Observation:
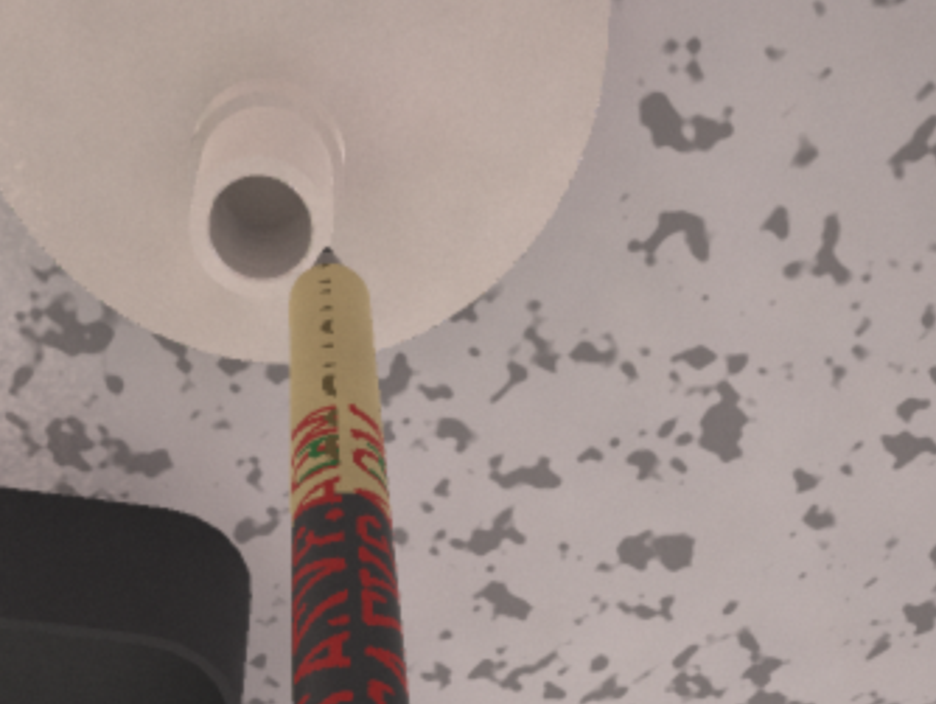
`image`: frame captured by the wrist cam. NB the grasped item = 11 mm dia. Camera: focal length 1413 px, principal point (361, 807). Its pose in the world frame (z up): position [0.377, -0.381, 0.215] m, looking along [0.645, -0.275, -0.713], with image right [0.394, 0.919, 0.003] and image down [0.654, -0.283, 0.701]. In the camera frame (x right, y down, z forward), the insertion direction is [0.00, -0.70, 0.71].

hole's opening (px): (260, 229)
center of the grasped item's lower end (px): (327, 250)
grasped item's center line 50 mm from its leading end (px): (336, 429)
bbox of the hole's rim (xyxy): [208, 176, 311, 280]
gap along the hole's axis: 16.1 mm
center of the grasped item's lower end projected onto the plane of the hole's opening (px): (328, 206)
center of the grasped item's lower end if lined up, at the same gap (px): (254, 275)
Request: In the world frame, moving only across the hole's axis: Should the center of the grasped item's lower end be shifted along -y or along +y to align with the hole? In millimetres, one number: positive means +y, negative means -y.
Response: -11.1
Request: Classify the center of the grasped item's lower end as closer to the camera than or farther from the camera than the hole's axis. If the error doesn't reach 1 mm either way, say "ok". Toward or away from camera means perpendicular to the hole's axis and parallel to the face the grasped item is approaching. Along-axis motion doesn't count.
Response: closer
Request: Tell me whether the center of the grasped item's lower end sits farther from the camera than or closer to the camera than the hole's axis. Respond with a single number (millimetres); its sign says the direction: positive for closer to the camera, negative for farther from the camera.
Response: 4.7
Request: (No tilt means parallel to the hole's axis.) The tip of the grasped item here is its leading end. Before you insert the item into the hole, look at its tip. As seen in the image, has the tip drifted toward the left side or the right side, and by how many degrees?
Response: The left side, 2 degrees
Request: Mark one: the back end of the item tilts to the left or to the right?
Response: right
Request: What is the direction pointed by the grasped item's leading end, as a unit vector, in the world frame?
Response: [-0.02, -0.03, -1.00]
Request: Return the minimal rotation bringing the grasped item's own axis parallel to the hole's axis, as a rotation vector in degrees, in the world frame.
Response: [2, -1, 0]
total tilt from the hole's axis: 2°
